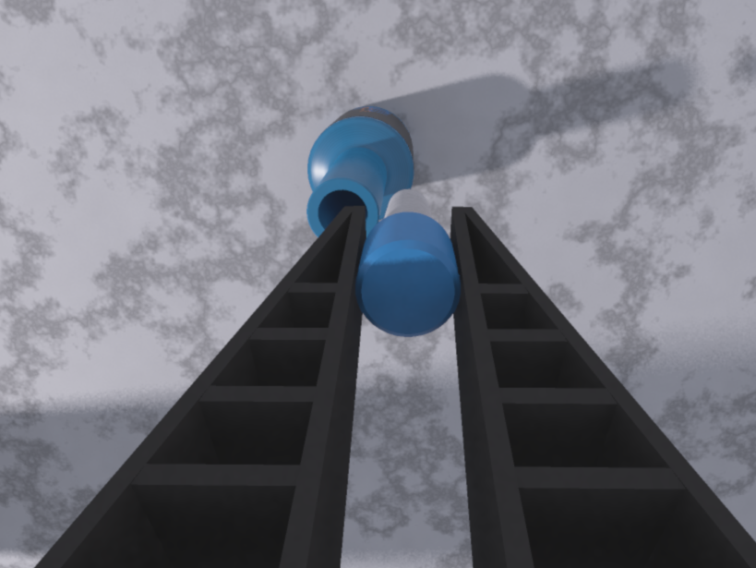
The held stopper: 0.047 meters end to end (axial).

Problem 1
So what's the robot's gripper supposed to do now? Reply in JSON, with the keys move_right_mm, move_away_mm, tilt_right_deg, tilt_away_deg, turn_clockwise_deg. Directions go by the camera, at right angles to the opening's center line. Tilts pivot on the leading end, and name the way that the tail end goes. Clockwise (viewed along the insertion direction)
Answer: {"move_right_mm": -14.5, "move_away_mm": 6.7, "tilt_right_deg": 0, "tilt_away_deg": 0, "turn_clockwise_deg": 0}
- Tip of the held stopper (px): [408, 209]
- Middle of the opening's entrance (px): [342, 214]
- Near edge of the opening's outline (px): [347, 190]
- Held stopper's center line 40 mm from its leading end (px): [408, 275]
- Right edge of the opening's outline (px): [367, 219]
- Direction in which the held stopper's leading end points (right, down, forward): [0.01, -0.34, 0.94]
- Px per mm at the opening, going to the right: 4.2
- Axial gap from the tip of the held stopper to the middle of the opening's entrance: 7.2 mm
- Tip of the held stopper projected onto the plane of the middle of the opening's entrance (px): [408, 201]
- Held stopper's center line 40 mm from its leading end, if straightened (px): [408, 275]
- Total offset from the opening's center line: 16.0 mm
